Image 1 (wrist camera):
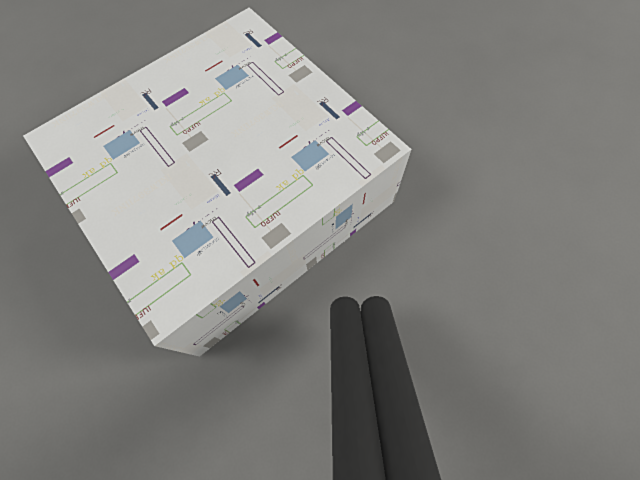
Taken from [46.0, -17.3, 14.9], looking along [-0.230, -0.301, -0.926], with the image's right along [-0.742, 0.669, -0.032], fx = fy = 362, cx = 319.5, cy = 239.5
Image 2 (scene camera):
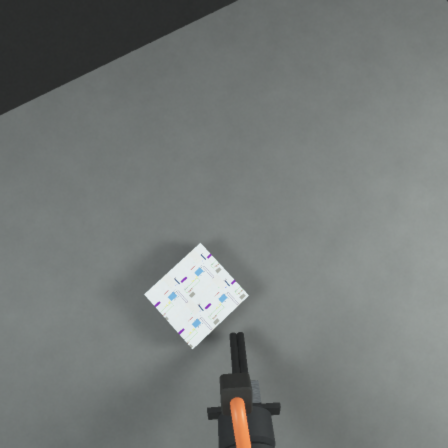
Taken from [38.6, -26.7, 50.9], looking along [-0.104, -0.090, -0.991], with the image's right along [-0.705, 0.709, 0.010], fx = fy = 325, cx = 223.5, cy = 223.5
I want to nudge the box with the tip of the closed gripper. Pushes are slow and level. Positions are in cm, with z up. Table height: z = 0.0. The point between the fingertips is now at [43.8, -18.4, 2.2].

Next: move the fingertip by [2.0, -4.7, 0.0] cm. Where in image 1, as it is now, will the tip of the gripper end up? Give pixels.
[233, 261]

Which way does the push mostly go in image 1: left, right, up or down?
left

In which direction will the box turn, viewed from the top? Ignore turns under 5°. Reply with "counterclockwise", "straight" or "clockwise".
clockwise
